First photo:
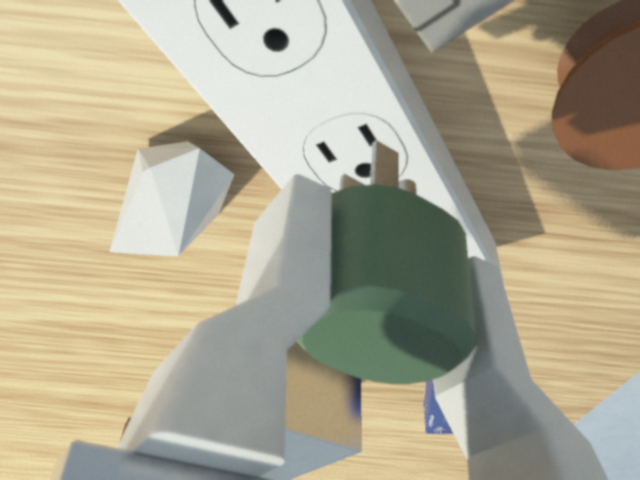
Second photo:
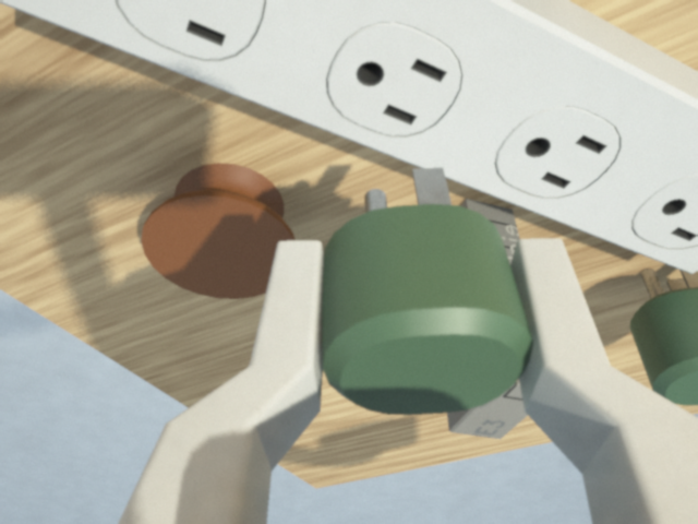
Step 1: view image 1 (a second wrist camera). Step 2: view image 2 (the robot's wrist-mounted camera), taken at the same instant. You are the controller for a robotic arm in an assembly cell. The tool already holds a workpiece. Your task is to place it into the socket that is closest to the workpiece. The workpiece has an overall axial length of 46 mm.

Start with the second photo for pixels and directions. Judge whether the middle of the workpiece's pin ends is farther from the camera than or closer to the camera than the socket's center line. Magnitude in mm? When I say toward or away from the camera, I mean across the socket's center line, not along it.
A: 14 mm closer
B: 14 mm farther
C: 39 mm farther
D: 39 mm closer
B

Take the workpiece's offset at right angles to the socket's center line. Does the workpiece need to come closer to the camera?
Yes.

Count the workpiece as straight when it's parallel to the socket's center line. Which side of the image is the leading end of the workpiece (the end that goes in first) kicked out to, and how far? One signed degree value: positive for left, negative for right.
2.6°

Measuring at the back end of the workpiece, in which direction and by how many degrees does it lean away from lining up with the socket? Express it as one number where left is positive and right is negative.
-2.6°

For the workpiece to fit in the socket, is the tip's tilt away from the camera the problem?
Yes

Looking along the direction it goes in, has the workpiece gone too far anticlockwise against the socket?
Yes
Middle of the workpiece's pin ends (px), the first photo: [386, 173]
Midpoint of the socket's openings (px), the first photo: [355, 156]
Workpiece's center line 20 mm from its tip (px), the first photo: [384, 239]
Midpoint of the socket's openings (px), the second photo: [393, 84]
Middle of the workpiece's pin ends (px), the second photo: [402, 194]
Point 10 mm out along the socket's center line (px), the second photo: [396, 111]
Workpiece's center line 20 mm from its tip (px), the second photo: [412, 261]
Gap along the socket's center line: 20 mm
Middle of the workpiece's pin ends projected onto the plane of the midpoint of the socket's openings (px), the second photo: [397, 137]
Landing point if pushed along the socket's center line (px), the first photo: [384, 120]

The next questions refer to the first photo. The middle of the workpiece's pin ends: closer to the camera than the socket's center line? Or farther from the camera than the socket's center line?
Closer

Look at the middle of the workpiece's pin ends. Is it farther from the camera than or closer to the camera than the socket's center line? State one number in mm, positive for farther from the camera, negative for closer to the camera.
-12
